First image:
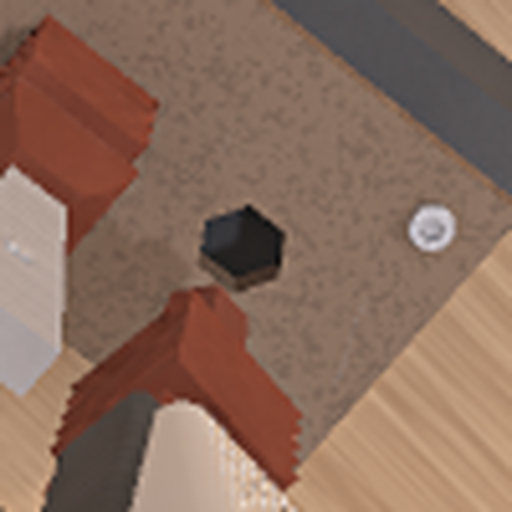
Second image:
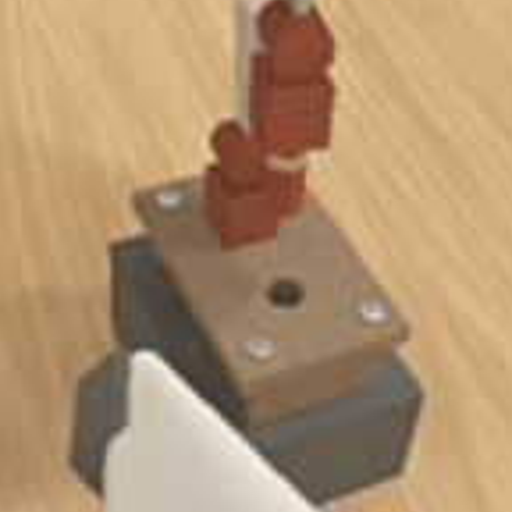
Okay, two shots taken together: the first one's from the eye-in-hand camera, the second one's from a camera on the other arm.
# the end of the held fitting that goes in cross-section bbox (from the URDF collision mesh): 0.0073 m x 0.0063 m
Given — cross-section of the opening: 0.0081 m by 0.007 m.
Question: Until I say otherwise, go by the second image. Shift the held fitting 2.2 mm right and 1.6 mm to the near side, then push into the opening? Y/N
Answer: No. Tilt the held fitting's rear end 2° to the near side, pivoting on its tip. Roll it 10° counterclockwise, as seen from its rear end. Then make that move, and slide it straight in.
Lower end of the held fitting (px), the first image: [202, 325]
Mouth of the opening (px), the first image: [242, 249]
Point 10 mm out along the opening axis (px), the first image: [239, 290]
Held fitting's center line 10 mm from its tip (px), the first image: [193, 371]
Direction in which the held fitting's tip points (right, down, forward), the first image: [-0.03, -0.17, 0.99]
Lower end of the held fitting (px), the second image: [282, 206]
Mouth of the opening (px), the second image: [285, 292]
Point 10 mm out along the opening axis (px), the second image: [289, 253]
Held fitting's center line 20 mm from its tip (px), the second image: [289, 111]
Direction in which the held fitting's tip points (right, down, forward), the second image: [0.00, 0.77, 0.64]
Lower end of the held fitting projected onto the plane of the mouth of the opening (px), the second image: [274, 285]
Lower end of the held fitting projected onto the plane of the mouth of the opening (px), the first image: [211, 241]
